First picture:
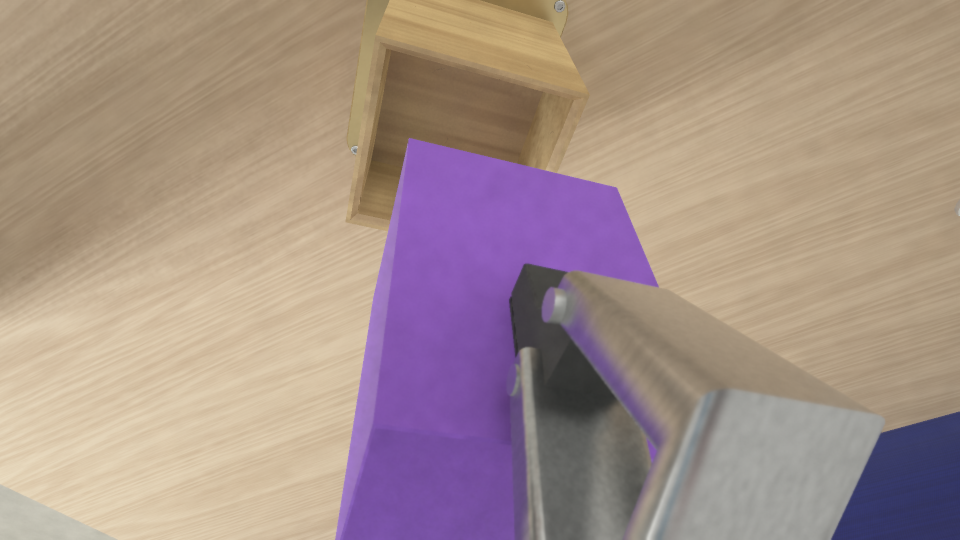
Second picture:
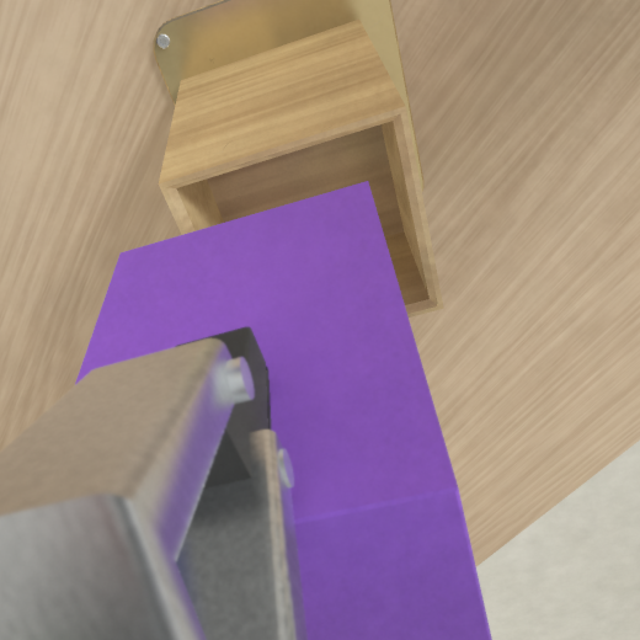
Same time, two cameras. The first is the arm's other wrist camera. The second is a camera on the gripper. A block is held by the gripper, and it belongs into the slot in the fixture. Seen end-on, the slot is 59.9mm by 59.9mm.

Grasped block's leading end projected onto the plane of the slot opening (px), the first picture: (481, 185)
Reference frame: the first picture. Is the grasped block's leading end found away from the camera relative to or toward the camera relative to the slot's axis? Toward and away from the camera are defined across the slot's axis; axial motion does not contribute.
Away
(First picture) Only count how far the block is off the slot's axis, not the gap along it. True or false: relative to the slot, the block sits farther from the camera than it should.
True
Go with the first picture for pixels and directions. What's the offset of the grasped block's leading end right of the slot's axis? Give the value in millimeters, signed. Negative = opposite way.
7.5
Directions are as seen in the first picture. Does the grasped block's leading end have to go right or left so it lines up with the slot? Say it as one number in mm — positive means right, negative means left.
-7.5
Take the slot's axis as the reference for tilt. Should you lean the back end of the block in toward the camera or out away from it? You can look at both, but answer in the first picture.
toward
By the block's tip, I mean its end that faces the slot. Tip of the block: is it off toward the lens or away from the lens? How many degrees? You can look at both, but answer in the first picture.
Toward the lens, 2°
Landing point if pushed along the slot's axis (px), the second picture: (272, 242)
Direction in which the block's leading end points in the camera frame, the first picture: [-0.03, -0.66, 0.75]
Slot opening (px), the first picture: (458, 163)
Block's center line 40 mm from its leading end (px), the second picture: (281, 437)
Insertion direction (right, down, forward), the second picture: [-0.03, -0.62, 0.78]
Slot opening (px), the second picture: (311, 251)
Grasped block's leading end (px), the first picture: (485, 245)
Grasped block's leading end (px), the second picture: (278, 318)
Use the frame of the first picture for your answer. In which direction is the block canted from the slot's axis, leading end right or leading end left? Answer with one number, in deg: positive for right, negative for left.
0
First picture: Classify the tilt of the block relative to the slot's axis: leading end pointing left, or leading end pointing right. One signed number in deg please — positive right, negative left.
0
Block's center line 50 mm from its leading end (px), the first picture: (496, 384)
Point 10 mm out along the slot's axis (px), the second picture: (314, 270)
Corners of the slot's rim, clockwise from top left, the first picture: (385, 50), (575, 102), (514, 250), (356, 216)
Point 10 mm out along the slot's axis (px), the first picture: (458, 178)
